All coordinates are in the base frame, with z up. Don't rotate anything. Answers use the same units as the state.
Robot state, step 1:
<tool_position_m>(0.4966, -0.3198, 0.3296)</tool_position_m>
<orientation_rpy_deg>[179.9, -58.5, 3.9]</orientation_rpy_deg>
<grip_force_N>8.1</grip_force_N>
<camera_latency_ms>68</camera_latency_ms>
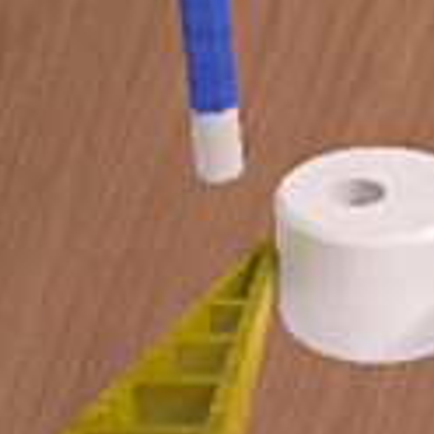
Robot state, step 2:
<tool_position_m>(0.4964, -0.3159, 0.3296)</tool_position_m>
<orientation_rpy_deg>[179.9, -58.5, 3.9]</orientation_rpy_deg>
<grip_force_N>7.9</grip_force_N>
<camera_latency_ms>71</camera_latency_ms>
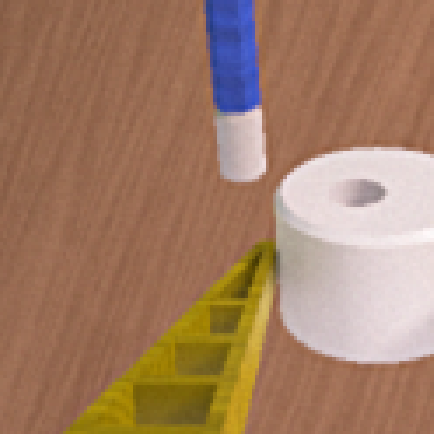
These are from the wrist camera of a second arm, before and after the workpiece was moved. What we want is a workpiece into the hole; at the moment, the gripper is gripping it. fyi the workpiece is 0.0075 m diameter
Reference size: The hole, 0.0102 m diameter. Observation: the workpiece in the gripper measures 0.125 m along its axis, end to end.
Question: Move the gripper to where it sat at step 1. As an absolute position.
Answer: (0.4966, -0.3198, 0.3296)
